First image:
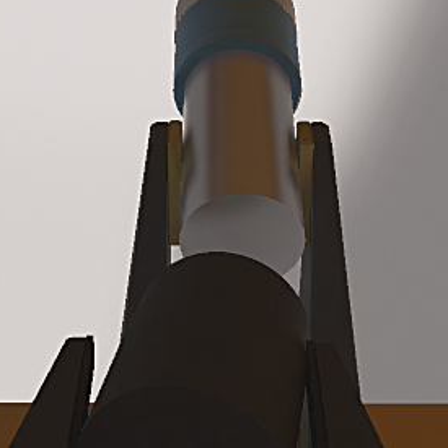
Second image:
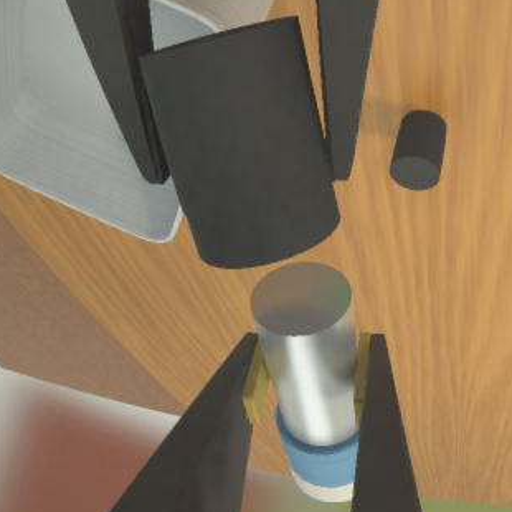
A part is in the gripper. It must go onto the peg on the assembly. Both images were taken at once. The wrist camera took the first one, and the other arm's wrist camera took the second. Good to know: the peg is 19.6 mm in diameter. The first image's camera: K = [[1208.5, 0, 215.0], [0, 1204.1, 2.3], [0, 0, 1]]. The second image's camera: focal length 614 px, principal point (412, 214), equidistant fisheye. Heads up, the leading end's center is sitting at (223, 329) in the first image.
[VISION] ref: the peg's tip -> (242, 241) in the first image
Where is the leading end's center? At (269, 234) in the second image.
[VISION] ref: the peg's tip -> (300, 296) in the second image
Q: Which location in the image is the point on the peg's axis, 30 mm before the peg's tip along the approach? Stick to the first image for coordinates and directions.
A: (247, 396)
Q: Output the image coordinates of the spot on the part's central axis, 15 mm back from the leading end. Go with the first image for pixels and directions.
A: (206, 388)
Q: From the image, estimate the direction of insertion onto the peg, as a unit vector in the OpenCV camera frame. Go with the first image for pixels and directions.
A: [0.00, -0.53, 0.85]
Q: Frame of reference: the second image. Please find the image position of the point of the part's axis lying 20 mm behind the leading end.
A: (238, 121)
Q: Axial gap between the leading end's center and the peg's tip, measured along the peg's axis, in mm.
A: 16.8 mm
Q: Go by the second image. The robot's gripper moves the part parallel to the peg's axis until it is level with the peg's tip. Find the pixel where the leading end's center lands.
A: (283, 302)
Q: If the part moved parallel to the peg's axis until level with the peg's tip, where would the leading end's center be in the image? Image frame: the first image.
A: (222, 248)
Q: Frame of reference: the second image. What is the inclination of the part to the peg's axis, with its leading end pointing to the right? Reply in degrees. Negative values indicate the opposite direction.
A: 5
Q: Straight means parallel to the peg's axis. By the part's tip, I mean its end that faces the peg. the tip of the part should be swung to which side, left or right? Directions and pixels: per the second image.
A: left
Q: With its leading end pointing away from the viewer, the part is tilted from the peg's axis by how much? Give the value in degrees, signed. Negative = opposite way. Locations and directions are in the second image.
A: -18
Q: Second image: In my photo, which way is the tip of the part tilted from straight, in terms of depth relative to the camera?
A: Toward the camera
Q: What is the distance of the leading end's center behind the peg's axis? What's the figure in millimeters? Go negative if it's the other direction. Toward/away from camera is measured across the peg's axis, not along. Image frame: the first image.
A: 1.3
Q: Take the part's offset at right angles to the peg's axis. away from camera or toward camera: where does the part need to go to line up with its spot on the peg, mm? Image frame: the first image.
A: toward camera, 1.3 mm
